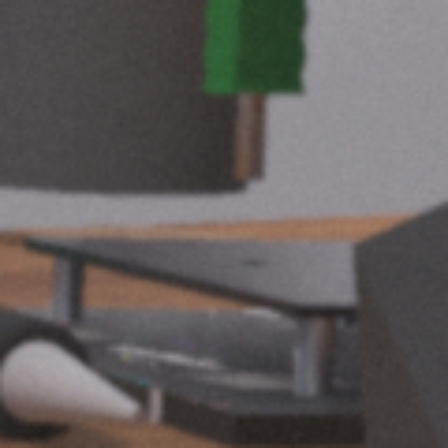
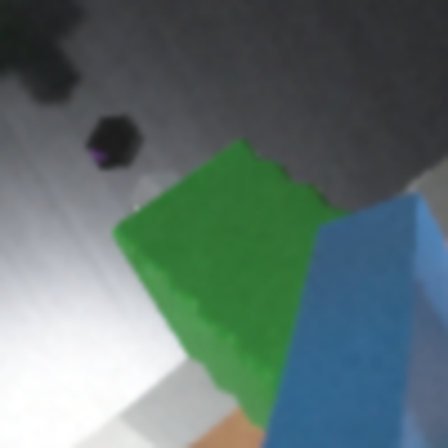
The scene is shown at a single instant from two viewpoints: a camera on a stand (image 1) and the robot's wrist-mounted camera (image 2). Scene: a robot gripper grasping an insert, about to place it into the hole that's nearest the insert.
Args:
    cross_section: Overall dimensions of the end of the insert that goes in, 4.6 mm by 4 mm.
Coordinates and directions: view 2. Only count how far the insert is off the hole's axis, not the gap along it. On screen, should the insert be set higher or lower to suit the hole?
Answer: higher
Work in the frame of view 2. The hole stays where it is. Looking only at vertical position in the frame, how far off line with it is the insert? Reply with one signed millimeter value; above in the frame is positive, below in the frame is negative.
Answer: -1.2 mm
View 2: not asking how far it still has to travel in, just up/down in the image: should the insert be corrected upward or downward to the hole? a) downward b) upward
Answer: b
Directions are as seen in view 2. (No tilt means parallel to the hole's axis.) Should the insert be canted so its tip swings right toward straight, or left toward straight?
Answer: Left
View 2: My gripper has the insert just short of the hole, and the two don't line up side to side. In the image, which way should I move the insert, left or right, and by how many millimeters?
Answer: Right, 1.1 mm
